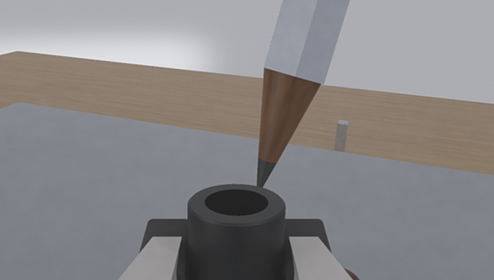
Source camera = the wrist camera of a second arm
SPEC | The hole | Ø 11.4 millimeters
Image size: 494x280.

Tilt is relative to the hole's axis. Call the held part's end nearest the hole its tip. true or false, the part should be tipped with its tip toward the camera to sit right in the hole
false
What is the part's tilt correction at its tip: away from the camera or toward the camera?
The tip needs 7° away from the camera.
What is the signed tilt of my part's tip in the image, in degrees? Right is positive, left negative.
-14°
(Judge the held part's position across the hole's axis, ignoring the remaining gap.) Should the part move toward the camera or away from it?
away
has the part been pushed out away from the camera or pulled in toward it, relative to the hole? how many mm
pulled in toward the camera, 7.7 mm
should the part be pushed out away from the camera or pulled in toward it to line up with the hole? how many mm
pushed out away from the camera, 7.7 mm
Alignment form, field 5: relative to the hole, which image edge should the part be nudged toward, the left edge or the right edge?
Left edge
